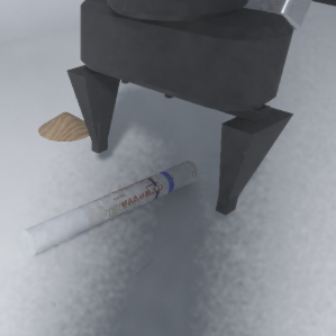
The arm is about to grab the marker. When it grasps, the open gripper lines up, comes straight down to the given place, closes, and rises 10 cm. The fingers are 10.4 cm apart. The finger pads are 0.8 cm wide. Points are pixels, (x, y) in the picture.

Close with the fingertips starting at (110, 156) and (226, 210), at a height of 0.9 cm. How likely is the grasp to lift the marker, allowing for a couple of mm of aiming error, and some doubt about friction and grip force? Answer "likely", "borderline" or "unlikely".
borderline
